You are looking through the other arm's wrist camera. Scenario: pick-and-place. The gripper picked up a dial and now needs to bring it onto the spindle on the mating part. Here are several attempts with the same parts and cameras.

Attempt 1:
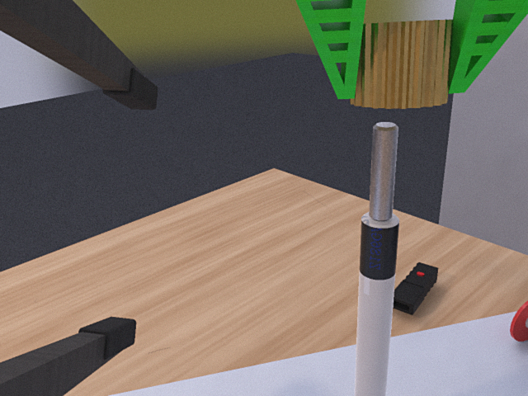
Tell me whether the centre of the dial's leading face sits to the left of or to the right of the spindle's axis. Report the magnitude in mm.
2.6 mm right

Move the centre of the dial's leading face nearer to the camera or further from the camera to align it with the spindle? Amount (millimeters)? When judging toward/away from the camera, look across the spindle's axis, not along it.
0.7 mm nearer

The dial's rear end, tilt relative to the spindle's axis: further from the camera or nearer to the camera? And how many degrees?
6 degrees further

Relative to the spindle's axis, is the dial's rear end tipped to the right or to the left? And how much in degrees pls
1 degree left

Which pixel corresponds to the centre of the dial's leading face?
(397, 101)

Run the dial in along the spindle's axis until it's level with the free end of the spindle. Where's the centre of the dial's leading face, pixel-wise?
(395, 124)

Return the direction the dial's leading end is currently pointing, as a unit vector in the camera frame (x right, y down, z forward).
[0.05, 0.95, 0.32]

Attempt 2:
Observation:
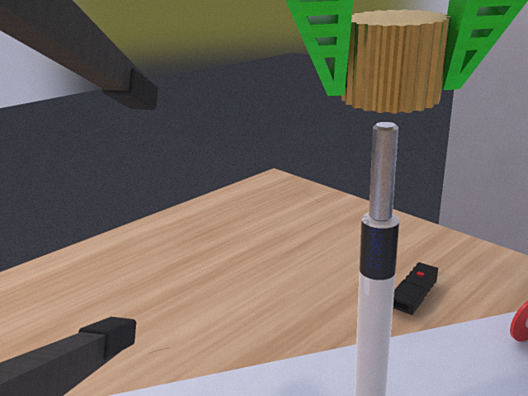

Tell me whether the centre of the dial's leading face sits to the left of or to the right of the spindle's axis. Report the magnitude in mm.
0.5 mm right

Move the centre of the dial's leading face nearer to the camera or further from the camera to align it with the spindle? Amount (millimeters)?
2.0 mm further

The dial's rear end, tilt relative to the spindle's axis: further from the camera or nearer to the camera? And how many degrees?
4 degrees nearer

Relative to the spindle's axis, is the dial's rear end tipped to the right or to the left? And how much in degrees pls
1 degree right

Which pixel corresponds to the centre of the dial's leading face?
(389, 97)

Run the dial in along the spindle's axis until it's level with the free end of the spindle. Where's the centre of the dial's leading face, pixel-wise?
(387, 126)

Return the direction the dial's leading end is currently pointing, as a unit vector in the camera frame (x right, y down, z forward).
[0.05, 0.88, 0.48]

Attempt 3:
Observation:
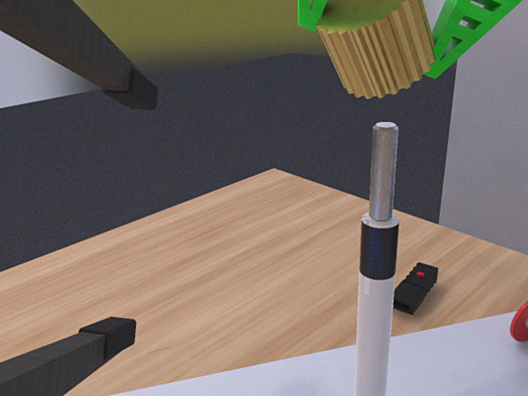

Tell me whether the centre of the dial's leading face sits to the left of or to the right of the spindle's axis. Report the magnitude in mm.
0.4 mm left

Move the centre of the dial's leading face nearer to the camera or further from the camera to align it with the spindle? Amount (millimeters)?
3.3 mm nearer

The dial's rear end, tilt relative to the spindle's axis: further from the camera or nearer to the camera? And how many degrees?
26 degrees nearer

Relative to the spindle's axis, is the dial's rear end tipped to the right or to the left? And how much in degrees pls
19 degrees left

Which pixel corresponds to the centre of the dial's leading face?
(387, 66)

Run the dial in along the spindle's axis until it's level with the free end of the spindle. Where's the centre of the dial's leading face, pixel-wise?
(384, 121)

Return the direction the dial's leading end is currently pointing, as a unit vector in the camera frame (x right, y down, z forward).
[0.45, 0.61, 0.65]

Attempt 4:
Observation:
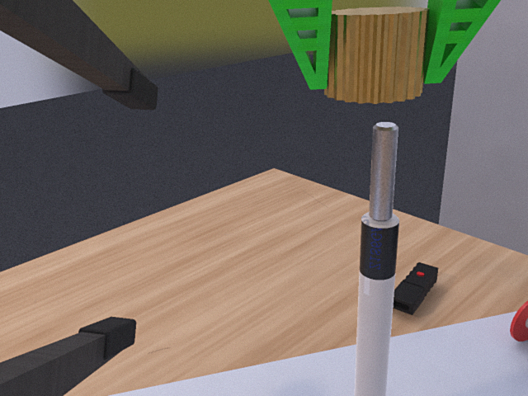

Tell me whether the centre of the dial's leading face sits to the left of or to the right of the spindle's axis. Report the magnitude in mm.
3.9 mm left

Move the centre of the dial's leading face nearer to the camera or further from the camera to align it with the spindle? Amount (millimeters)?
2.0 mm further

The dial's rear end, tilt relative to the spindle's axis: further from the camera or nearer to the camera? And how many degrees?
0 degrees

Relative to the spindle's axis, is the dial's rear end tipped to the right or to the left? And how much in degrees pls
0 degrees

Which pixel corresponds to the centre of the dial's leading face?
(372, 92)

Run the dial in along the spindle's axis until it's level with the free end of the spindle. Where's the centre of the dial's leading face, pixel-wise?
(370, 126)

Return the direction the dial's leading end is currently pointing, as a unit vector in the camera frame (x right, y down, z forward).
[0.05, 0.91, 0.42]

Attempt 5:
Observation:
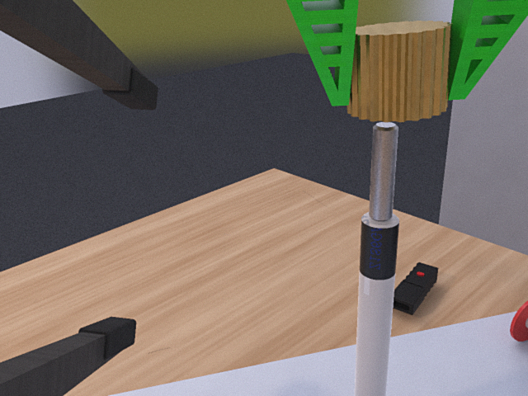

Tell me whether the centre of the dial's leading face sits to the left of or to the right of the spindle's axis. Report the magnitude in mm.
2.2 mm right

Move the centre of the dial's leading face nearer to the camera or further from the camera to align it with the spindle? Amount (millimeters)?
3.6 mm further

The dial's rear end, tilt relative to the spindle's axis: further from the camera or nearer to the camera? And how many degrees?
1 degree nearer

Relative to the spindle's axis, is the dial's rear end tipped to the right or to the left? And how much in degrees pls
3 degrees left

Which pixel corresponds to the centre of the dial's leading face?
(395, 108)

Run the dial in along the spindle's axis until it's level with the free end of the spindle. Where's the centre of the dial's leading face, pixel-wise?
(394, 128)

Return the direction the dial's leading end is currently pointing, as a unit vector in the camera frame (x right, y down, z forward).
[0.10, 0.90, 0.42]

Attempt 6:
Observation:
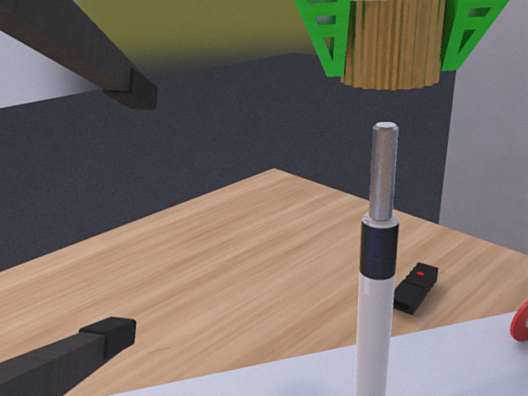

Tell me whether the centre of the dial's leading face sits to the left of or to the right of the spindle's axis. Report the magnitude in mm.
0.0 mm

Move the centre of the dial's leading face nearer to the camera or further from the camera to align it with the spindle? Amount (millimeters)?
0.0 mm

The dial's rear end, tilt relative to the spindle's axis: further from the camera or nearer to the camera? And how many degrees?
0 degrees

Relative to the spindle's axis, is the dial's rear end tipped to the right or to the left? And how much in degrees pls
0 degrees

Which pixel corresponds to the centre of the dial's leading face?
(388, 79)

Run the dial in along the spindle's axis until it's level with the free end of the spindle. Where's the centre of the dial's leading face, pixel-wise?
(385, 124)

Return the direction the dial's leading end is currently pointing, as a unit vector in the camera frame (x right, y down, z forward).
[0.05, 0.91, 0.42]

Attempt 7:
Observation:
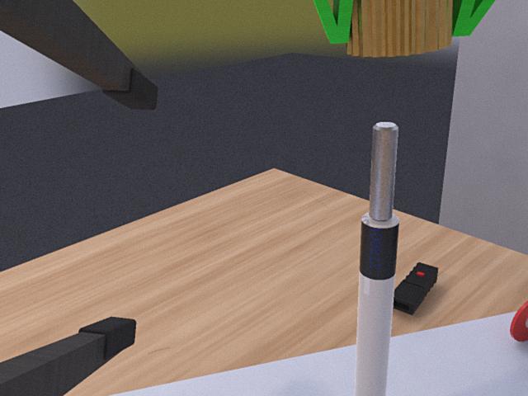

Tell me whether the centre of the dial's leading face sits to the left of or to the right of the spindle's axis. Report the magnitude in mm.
1.7 mm right

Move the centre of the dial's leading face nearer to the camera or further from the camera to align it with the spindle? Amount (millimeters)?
3.6 mm further

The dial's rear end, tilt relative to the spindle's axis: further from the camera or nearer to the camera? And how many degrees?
1 degree nearer

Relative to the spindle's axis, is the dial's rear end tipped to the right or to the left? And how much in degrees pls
4 degrees left

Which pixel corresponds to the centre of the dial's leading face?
(397, 47)

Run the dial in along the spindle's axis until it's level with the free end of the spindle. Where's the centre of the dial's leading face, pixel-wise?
(392, 128)

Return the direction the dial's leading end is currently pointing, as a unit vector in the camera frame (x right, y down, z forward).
[0.12, 0.90, 0.41]

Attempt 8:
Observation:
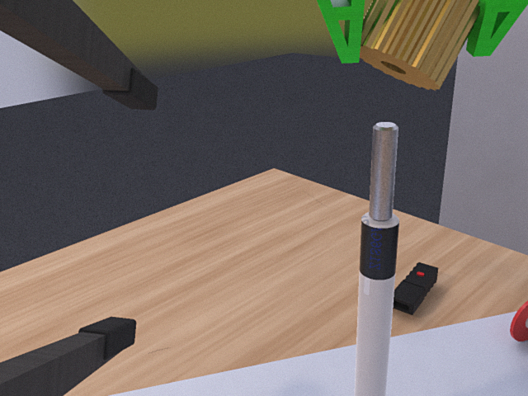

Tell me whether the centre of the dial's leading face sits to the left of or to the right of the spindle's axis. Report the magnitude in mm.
1.1 mm right

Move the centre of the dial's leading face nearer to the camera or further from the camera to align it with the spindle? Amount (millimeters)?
2.7 mm further

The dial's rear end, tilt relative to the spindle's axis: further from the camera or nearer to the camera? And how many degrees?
21 degrees further

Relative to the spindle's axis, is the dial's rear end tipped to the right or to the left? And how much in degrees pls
25 degrees right

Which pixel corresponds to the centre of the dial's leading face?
(393, 67)

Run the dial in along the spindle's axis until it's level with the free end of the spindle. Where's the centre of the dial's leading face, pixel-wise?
(389, 127)

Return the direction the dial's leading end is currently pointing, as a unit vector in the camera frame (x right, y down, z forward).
[-0.45, 0.88, 0.16]
